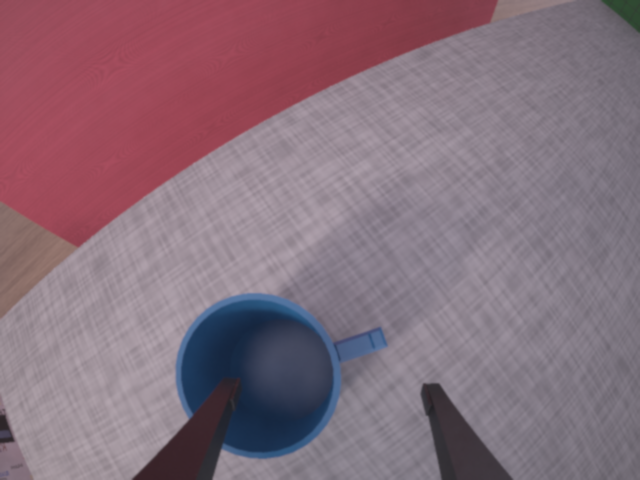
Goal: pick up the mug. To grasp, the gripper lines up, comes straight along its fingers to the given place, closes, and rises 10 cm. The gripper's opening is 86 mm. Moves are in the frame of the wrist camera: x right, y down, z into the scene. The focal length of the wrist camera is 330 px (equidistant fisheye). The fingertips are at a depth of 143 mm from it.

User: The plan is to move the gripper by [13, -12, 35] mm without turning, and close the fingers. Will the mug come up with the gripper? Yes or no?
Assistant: Yes

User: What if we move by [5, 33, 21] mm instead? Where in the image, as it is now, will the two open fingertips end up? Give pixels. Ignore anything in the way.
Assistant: [261, 419] and [413, 422]

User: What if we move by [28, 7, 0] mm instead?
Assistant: [299, 398] and [471, 394]
